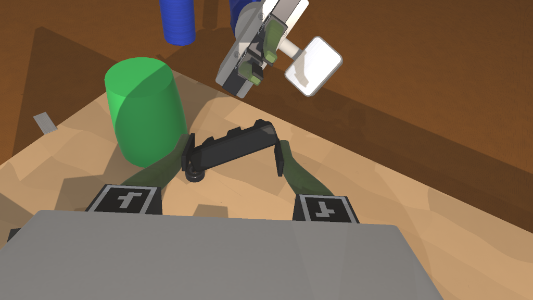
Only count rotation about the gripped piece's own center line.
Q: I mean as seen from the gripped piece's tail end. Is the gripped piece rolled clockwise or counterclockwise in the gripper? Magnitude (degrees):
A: counterclockwise, 24 deg
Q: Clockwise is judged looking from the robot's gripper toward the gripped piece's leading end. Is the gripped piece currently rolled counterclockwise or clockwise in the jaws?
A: counterclockwise
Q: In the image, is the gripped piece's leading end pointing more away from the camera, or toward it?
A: away
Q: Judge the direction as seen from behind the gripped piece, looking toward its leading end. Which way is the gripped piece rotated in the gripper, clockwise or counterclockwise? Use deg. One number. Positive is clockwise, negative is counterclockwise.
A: -24
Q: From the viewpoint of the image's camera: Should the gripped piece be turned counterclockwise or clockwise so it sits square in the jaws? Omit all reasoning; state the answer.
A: clockwise
